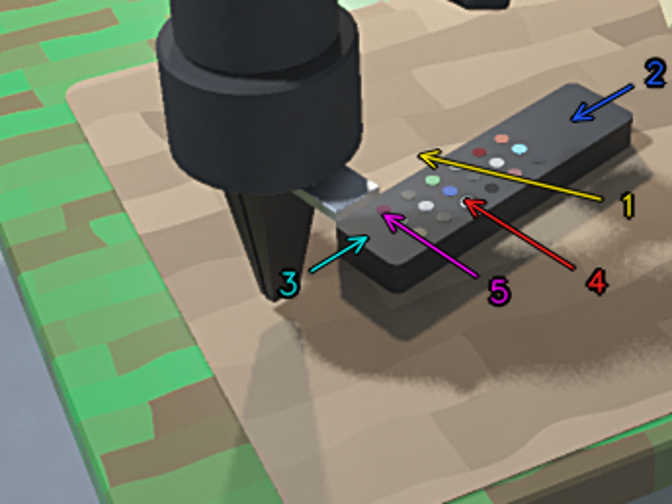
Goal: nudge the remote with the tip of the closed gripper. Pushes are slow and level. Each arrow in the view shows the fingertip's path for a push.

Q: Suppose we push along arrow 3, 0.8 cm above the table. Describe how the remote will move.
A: It slides along with almost no turn.
